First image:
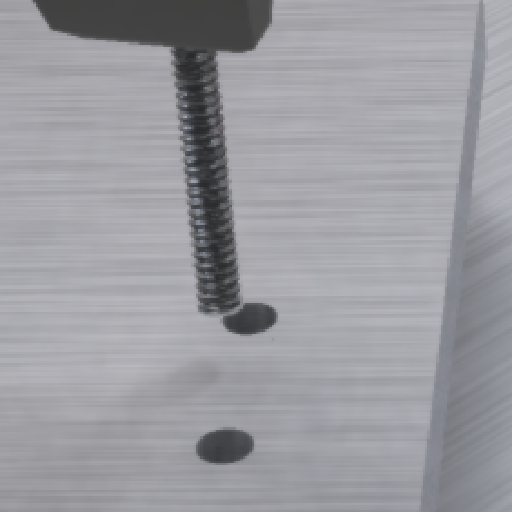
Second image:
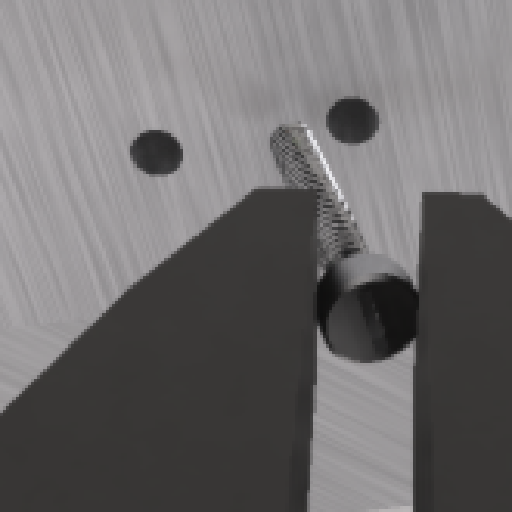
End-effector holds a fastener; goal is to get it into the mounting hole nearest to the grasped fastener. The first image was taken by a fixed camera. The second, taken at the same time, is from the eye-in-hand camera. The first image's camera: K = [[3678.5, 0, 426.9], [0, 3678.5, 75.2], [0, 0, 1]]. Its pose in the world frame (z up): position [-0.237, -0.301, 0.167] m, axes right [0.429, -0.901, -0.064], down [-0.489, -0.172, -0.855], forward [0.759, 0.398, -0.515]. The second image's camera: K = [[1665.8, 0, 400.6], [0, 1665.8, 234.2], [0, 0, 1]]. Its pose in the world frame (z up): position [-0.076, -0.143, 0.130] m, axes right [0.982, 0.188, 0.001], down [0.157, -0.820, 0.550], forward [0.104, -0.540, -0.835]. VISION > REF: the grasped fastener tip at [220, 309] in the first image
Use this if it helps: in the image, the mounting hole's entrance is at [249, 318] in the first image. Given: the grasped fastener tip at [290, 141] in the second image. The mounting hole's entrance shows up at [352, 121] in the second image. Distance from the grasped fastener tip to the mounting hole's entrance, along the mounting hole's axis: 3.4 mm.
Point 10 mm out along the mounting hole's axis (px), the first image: [235, 188]
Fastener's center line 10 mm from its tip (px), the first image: [204, 159]
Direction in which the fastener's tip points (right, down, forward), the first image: [0.08, 0.96, 0.28]
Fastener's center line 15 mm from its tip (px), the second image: [339, 247]
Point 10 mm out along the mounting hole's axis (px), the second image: [348, 200]
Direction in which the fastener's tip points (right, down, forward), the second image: [-0.25, -0.46, 0.85]
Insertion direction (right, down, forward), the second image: [0.00, -0.55, 0.84]
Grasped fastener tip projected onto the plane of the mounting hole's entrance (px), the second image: [293, 116]
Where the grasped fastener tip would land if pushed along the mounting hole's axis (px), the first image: [225, 353]

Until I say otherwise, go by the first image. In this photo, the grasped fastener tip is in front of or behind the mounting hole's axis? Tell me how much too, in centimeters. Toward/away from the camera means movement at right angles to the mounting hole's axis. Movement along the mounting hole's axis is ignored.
In front, 0.36 cm

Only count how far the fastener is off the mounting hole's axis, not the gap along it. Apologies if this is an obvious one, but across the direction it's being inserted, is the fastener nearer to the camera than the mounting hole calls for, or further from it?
nearer

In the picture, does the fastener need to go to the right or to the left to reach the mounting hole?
It needs to go to the right.

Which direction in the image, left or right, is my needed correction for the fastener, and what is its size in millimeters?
Right, 1.8 mm

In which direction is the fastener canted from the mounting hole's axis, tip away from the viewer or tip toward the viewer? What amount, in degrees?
Toward, 15°

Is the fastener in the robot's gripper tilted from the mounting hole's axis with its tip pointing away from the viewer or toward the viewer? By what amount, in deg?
Toward, 15°

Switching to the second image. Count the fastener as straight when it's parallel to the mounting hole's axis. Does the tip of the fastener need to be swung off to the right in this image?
Yes.
